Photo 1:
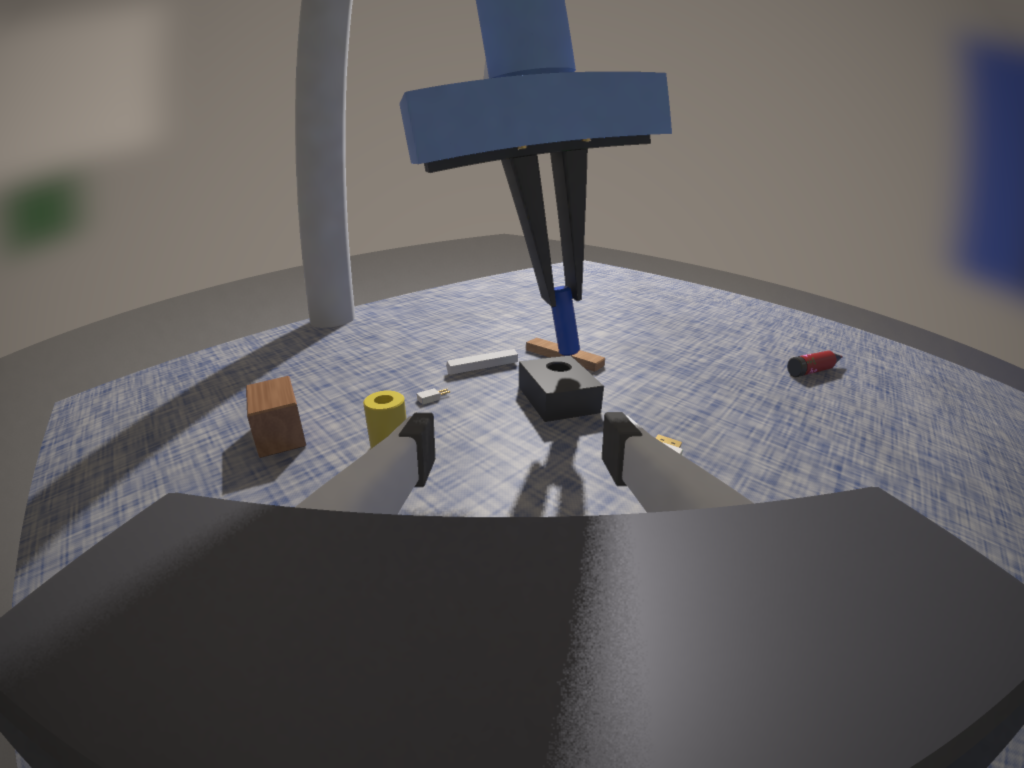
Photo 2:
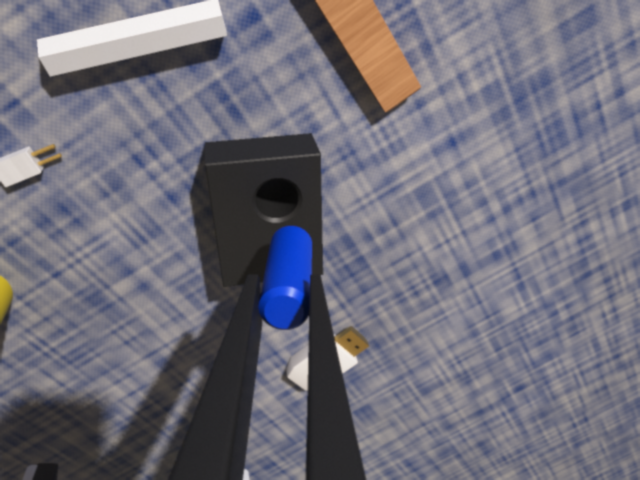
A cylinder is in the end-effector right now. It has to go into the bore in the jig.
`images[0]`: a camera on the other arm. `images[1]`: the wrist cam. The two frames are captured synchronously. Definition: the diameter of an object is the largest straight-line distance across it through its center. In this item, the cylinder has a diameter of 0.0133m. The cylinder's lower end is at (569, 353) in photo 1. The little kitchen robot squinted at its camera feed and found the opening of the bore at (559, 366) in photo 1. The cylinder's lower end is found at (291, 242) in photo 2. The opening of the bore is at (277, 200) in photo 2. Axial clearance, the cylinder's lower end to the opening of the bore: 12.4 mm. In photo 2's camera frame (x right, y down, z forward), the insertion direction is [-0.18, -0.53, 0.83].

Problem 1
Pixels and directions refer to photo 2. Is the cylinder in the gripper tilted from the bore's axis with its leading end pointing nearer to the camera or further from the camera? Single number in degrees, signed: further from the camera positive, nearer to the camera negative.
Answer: +9
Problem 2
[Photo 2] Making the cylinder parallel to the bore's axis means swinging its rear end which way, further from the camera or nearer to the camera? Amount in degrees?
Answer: further, 9°
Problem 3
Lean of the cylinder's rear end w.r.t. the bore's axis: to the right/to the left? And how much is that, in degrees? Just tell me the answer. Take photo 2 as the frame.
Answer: left, 9°
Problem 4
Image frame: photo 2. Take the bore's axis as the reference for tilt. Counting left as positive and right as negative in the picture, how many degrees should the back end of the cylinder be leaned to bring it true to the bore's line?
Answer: -9°
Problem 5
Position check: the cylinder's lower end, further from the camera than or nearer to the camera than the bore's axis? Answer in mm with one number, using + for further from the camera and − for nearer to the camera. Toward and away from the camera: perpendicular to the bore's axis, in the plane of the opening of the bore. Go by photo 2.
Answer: +9
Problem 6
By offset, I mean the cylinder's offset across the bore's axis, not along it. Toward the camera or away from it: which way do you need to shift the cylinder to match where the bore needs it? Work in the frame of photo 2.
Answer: Toward
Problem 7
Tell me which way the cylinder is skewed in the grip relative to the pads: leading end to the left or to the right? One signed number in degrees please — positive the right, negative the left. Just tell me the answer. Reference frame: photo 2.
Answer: 0
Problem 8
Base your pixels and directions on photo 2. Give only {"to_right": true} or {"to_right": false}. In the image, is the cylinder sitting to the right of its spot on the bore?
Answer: {"to_right": true}
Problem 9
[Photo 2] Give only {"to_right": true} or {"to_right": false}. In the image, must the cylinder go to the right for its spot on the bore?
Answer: {"to_right": false}
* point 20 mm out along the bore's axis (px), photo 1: (560, 336)
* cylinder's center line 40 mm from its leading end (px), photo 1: (559, 288)
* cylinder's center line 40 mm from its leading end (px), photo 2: (284, 310)
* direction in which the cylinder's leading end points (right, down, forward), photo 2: [0.00, -0.43, 0.90]
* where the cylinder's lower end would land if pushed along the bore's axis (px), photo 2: (286, 223)
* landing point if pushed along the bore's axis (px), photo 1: (568, 371)
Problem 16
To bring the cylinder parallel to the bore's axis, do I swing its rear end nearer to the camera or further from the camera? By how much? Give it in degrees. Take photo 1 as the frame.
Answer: nearer, 2°
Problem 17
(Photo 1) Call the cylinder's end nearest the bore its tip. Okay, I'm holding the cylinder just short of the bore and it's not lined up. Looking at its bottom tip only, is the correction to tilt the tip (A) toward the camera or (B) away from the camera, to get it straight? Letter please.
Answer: B
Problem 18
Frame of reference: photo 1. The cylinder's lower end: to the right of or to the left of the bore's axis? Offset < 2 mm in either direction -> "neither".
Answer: right
